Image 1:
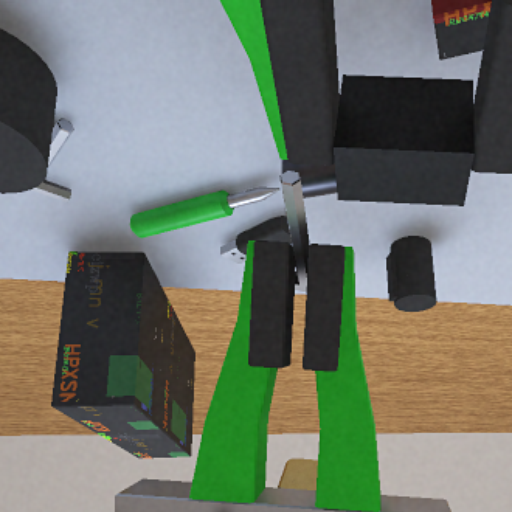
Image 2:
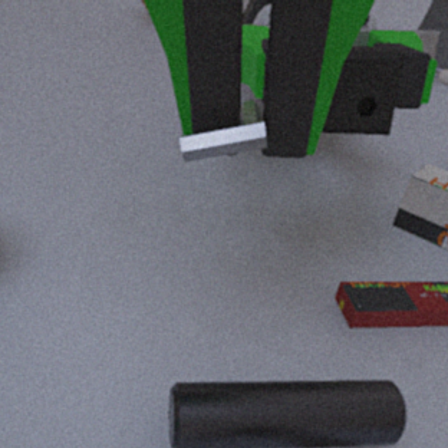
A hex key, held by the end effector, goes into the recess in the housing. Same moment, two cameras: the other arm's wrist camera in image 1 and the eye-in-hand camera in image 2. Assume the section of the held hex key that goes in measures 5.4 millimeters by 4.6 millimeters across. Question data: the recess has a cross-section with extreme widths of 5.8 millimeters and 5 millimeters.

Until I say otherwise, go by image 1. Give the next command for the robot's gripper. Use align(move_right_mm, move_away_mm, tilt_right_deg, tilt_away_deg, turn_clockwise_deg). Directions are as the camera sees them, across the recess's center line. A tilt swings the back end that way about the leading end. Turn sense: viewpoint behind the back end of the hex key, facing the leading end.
align(31.6, -4.1, 0, 3, 12)
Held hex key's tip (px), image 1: (289, 177)
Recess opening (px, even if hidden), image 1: (426, 164)
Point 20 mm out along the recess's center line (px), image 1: (420, 224)
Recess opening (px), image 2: (366, 106)
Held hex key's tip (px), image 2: (249, 109)
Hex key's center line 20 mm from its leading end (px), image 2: (250, 121)
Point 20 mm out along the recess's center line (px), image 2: (382, 122)
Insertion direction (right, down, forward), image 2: [0.02, -0.56, 0.83]
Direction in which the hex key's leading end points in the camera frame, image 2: [0.02, -0.51, 0.86]
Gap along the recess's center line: 6 mm
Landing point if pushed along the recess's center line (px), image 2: (249, 105)
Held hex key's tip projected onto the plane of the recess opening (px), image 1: (286, 156)
